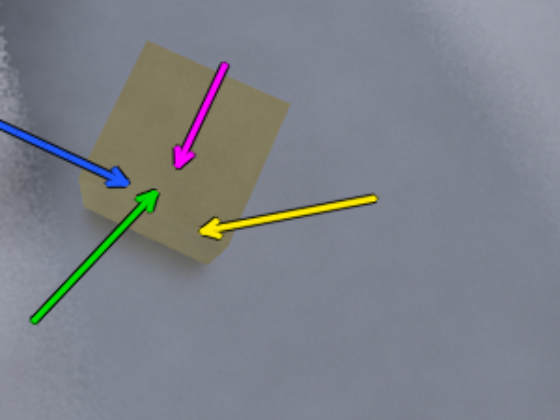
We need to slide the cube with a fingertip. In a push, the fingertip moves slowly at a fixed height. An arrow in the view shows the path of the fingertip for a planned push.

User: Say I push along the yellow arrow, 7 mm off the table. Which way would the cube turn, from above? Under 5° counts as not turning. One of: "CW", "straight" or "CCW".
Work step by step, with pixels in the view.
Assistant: The push goes from (374, 198) to (203, 231).
In the view, it goes mostly left.
The center of mass is at (179, 159). Projected to the push's height, it's at (174, 171).
The push's line passes below the center of mass.
Pushing left, below the center of mass, turns it clockwise.
Answer: CW
